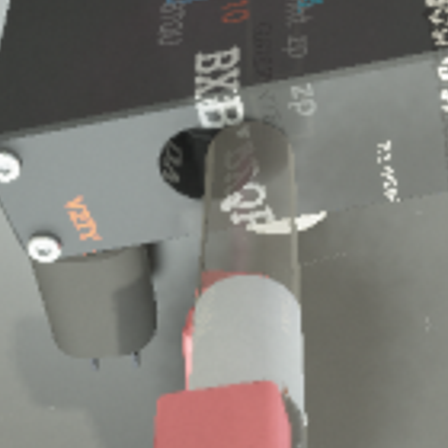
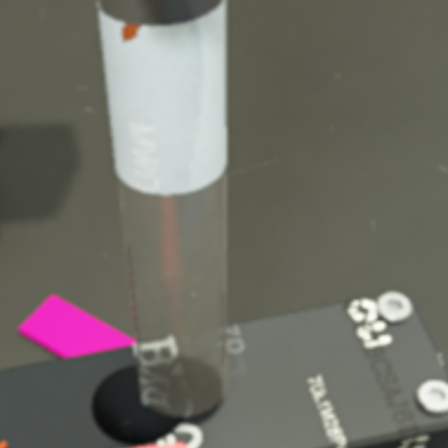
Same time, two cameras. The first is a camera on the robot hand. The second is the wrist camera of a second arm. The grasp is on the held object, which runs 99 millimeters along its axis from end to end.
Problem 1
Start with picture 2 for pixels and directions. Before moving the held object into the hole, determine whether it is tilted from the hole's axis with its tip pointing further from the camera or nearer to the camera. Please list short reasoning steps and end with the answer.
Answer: Tip at (183, 387)
50 mm back along its center line: (170, 157)
If it were straight, that would be at (177, 192)
The difference has a component of 38.9 px further from the camera
At about 4.78 px/mm, that's 38.9 / 4.78 = 8.1 mm
Its tail end leans asin(8.1 / 50) = 9° that way, so its tip points nearer to the camera
Answer: Nearer
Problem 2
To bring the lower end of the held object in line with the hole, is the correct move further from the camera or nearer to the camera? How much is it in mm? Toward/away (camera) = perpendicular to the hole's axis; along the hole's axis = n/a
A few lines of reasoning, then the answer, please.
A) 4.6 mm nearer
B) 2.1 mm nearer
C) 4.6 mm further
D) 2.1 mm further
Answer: Picture 2: tip at (183, 387), hole at (139, 404)
Picture 1: tip at (250, 157), hole at (206, 164)
Let g be the gap along the axis, d the offset away from picture 2's camera, and s the offset to the right in picture 2
s ≈ 8.6 mm
In picture 2 it looks 2.2 mm out along the axis: 0.55 g + 0.84 d - 0.04 s = 2.2
In picture 1 it looks -1.5 mm out along the axis: 0.64 g - 0.77 d - 0.09 s = -1.5
Solving: g = 1.4 mm, d = 2.1 mm
Answer: B
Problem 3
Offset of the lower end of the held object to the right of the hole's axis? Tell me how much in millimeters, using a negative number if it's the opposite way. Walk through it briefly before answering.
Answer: Tip at (183, 387), hole at (139, 404)
Gap along the axis ≈ 1.3 mm
Pushed straight in, it lands at (184, 391)
Its miss has a component of 45.4 px to the right
Scale that way ≈ 5.29 px/mm
Offset = 45.4 / 5.29 = 8.6 mm
Answer: 8.6
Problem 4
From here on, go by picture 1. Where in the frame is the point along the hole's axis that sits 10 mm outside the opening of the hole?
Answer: (205, 199)
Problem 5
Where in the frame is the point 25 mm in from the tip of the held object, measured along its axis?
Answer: (249, 231)
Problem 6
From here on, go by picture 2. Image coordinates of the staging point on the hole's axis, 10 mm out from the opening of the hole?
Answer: (136, 373)
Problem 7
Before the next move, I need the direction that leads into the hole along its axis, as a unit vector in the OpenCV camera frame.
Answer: [0.04, 0.57, 0.82]
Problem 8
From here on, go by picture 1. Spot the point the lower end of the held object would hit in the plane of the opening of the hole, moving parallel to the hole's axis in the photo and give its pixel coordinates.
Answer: (250, 153)
